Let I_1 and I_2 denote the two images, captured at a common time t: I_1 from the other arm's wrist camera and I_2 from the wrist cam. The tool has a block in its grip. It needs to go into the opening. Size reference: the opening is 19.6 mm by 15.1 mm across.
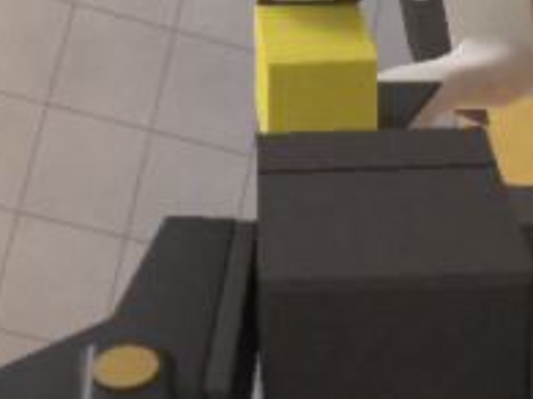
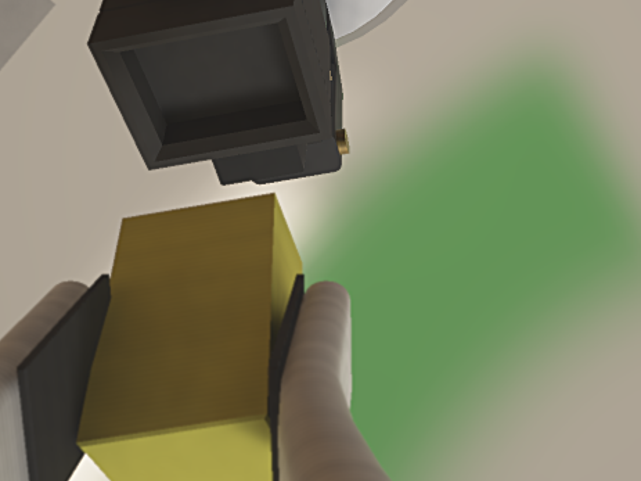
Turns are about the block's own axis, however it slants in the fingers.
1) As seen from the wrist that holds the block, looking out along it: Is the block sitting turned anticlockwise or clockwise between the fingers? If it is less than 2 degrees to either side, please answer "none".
Anticlockwise
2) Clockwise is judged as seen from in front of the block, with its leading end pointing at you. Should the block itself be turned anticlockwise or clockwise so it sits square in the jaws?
Anticlockwise
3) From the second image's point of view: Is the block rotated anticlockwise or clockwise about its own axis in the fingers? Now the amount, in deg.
Anticlockwise, 10 degrees
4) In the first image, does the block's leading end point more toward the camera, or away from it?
Toward
